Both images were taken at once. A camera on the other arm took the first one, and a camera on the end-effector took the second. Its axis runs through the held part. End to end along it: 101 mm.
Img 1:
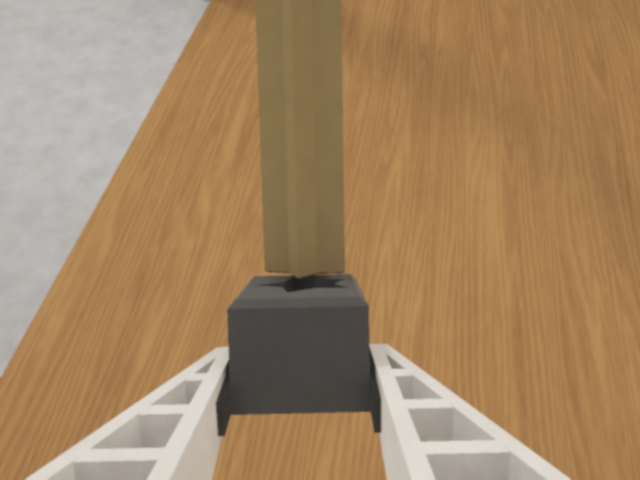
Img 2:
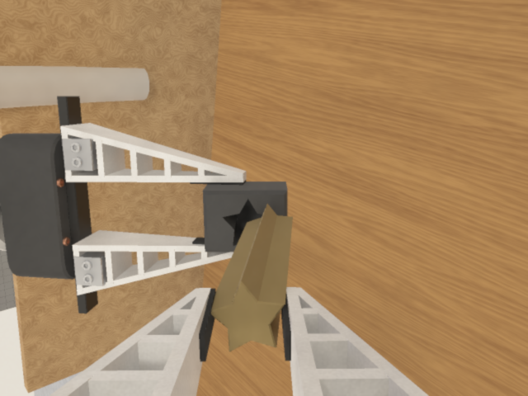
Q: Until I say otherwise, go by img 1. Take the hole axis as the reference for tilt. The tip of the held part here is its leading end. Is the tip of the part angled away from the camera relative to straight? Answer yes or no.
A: yes

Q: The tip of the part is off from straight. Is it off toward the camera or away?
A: away

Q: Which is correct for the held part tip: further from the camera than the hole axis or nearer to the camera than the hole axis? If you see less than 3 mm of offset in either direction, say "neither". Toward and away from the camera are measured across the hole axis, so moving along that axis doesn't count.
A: Further

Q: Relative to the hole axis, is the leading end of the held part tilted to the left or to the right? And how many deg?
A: 0°

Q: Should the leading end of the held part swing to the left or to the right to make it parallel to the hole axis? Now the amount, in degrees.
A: 0°

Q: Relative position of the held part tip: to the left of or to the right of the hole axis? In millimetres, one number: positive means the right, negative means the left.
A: 0

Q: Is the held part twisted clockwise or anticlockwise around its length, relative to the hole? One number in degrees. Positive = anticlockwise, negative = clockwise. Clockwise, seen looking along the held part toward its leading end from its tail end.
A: +8
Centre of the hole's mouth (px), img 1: [305, 284]
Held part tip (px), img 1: [306, 270]
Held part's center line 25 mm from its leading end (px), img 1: [304, 184]
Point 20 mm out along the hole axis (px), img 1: [304, 210]
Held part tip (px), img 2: [271, 226]
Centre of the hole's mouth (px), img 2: [248, 225]
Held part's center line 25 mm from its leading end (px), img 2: [267, 241]
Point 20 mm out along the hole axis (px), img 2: [246, 236]
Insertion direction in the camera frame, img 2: [0.01, -0.21, 0.98]
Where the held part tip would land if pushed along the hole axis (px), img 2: [271, 225]
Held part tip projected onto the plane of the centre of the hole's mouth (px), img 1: [307, 278]
